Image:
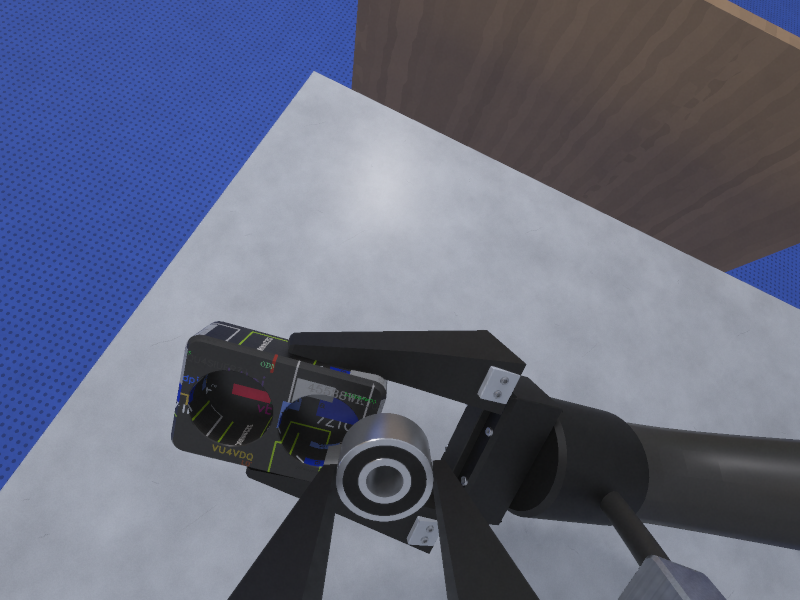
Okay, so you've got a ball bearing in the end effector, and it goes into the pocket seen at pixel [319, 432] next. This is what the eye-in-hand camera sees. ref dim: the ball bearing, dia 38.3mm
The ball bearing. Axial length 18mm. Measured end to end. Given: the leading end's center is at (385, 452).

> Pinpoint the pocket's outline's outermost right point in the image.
(360, 438)
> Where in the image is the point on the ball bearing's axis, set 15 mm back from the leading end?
(384, 477)
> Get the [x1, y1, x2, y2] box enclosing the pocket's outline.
[278, 395, 360, 466]
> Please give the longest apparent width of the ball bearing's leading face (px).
89 px
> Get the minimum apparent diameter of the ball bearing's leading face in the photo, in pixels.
76 px
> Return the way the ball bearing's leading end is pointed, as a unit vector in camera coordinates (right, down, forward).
[-0.02, -0.26, 0.97]
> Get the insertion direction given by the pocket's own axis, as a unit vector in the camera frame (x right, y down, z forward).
[-0.01, -0.27, 0.96]
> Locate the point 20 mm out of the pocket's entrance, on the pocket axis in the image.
(310, 460)
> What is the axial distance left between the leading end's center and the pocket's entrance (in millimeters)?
17.2 mm
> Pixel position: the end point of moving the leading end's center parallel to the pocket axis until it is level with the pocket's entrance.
(386, 428)
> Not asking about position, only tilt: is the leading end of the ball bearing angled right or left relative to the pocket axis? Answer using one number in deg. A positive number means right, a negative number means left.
-1
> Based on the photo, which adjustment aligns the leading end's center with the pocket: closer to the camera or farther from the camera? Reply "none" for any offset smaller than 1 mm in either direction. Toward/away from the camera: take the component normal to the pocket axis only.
farther
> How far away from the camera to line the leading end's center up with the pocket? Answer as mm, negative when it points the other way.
7.7
